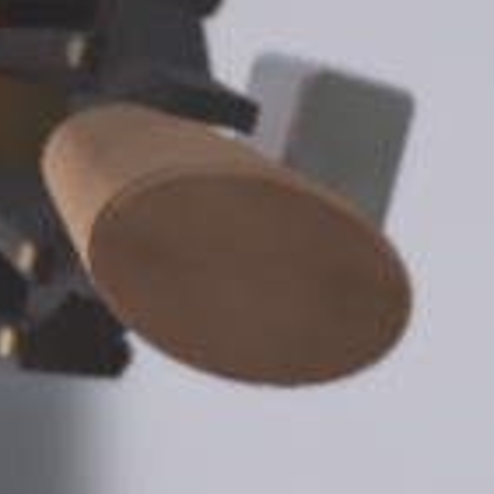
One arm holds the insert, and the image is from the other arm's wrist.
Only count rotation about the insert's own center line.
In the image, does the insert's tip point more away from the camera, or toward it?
toward
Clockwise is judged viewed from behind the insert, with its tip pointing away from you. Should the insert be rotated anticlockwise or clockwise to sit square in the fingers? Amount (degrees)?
3.3° clockwise
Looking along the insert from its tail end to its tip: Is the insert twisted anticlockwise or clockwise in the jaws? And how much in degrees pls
3.3° anticlockwise
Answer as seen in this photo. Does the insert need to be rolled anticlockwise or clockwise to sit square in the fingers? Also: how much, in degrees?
3.3° anticlockwise
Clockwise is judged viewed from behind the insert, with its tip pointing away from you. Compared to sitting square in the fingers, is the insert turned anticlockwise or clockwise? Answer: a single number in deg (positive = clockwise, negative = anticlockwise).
-3.3
